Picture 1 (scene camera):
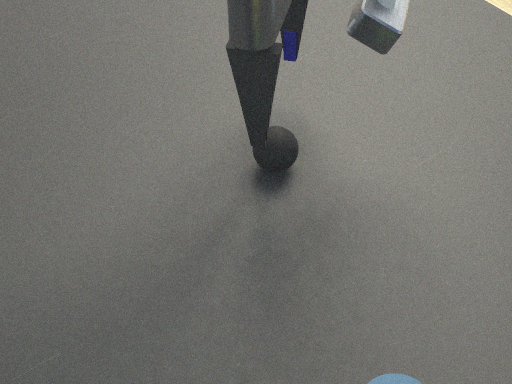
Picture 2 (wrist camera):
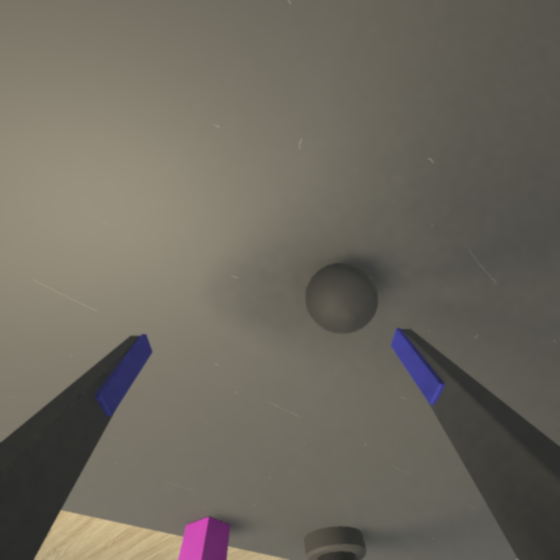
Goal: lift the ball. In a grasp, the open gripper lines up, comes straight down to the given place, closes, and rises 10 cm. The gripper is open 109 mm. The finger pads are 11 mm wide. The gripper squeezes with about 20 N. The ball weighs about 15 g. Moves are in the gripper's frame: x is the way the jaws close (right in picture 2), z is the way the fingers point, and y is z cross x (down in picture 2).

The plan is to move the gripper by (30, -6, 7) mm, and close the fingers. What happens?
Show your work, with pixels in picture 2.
Open fingertips: (220, 319) and (451, 314)
Their height above the table: 33 mm
Way in: clear.
The fingers overlap it by 4 mm from their tips.
They meet a corner or a slope.
That's too steep for friction to hold.
Answer: It slips out of the fingers as they lift.

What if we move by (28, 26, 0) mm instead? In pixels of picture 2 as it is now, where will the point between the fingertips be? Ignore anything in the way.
(330, 376)

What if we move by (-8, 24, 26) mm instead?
(260, 339)

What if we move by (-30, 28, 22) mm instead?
(223, 350)

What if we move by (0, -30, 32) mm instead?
(272, 251)
